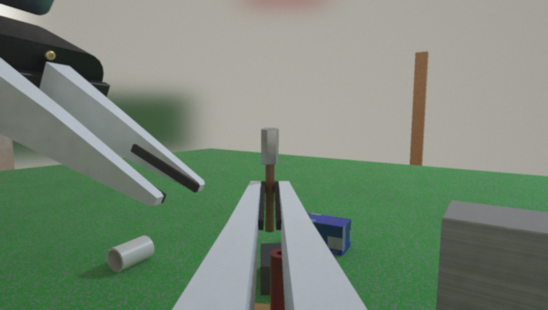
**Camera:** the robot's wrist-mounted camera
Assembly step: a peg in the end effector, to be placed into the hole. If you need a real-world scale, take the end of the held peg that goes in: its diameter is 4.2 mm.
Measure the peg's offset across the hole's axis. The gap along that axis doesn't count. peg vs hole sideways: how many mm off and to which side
5.3 mm, left
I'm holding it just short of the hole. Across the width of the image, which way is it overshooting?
To the left.
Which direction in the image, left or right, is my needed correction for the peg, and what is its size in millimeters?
Right, 5.3 mm
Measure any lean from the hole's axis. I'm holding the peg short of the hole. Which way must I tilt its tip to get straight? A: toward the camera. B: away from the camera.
A
